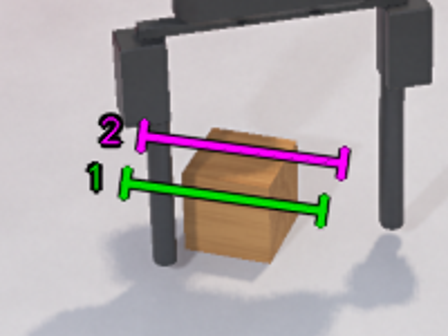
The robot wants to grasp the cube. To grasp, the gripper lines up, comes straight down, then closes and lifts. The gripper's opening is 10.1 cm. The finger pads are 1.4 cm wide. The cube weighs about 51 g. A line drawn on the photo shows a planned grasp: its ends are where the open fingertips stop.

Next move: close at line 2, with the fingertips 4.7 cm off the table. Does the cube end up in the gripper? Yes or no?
No
